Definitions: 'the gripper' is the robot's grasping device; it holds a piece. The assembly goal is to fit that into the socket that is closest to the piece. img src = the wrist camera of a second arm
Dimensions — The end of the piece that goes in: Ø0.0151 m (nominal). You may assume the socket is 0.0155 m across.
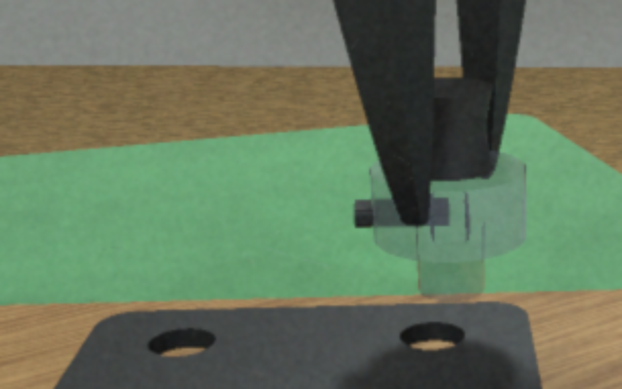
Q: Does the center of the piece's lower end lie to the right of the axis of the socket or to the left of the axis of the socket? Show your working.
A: Leading end at x=451, y=289, socket at x=432, y=335
Gap along the axis ≈ 11.6 mm
Pushed straight in, it lands at x=452, y=336
Its miss has a component of 20.6 px to the right
Scale that way ≈ 4.29 px/mm
Offset = 20.6 / 4.29 = 4.8 mm
Final answer: right
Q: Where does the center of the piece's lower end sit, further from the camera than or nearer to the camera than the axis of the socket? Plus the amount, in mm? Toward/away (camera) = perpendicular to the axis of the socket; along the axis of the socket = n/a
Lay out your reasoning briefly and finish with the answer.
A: Leading end at x=451, y=289, socket at x=432, y=335
Gap along the axis ≈ 11.6 mm
Pushed straight in, it lands at x=452, y=336
Its miss has a component of 1.6 px nearer to the camera
Scale that way ≈ 1.76 px/mm
Offset = 1.6 / 1.76 = 0.9 mm
Final answer: nearer, 0.9 mm
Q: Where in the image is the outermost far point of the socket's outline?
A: x=432, y=322
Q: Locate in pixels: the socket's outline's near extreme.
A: x=432, y=349
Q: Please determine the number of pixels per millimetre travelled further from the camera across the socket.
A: 1.8
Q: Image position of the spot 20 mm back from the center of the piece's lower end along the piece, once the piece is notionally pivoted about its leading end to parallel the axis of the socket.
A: x=449, y=203
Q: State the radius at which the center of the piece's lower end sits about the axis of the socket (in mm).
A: 4.9 mm
